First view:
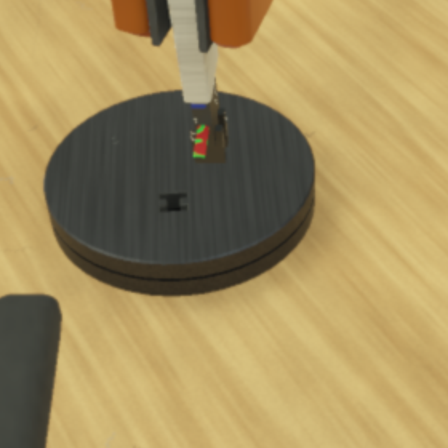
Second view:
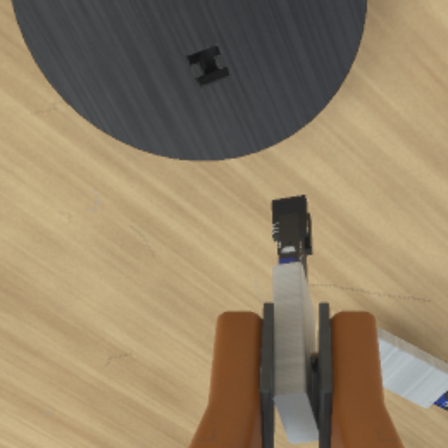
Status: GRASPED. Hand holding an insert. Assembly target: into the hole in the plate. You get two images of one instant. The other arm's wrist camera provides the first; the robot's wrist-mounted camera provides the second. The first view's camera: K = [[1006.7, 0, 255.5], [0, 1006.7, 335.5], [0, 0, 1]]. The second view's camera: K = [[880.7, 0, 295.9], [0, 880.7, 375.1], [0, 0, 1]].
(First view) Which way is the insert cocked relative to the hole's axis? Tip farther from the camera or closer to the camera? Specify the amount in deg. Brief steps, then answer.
If it were straight, the insert would be seen about 52° from end-on
It's seen about 43° from end-on
Its tail end leans 52 - 43 = 9° closer to the camera, so its tip points farther from the camera
So: Farther, 9°

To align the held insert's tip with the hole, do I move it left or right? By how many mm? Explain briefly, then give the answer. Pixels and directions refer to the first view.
Tip at [212, 152], hole at [173, 201]
Gap along the axis ≈ 24.9 mm
Pushed straight in, it lands at [220, 253]
Its miss has a component of 41.6 px right
Scale that way ≈ 4.98 px/mm
Offset = 41.6 / 4.98 = 8.4 mm
So: Left, 8.4 mm

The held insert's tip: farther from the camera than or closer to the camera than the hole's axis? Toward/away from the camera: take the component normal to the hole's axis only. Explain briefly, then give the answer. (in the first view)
The first view: tip at [212, 152], hole at [173, 201]
The second view: tip at [291, 209], hole at [208, 66]
Let g be the gap along the axis, d the offset away from the first view's camera, and s the offset to the right in the first view
s ≈ 8.3 mm
In the first view it looks 7.8 mm out along the axis: 0.76 g + 0.65 d - 0.02 s = 7.8
In the second view it looks 18.6 mm out along the axis: 0.42 g - 0.74 d - 0.53 s = 18.6
Solving: g = 25.0 mm, d = -16.9 mm
So: Closer

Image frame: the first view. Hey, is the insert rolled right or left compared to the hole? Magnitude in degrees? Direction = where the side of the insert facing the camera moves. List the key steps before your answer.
Across its tip, its midline runs from [196, 151] to [227, 152]
Matched to the hole, that would run from [196, 153] to [227, 150]
So it's rolled about 10° left
So: Left, 10°

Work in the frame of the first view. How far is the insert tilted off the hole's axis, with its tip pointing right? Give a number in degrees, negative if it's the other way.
2

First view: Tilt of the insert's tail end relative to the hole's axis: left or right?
Left

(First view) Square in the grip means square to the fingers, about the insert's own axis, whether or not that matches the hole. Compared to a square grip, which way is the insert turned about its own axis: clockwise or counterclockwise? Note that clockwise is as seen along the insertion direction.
Counterclockwise
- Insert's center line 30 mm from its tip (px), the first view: [192, 16]
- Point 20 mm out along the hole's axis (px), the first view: [163, 121]
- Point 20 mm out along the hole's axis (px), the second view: [199, 122]
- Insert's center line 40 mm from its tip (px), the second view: [297, 414]
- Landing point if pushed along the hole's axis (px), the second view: [292, 133]
